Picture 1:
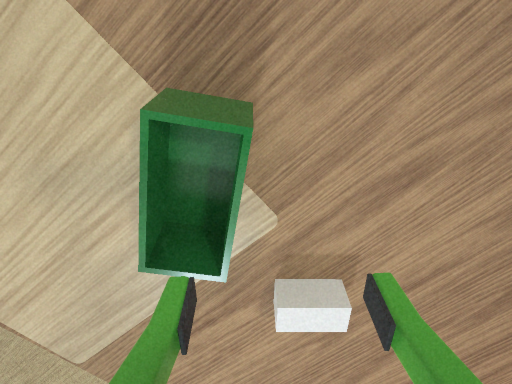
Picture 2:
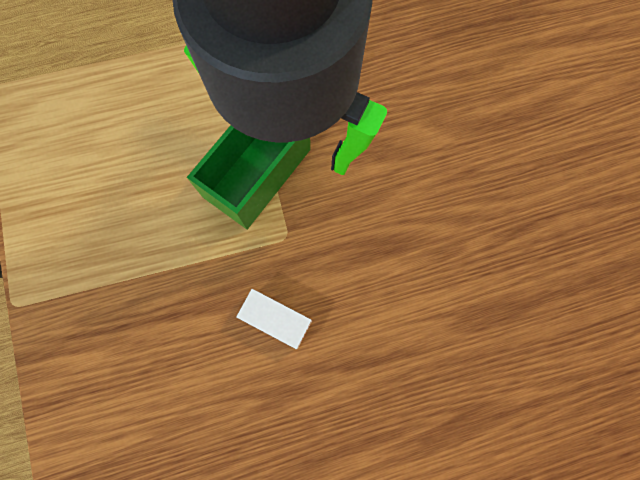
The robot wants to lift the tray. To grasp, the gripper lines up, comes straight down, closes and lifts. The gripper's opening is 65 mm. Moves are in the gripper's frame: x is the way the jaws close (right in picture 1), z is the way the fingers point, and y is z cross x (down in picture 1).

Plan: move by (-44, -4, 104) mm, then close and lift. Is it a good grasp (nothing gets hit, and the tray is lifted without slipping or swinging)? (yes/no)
yes
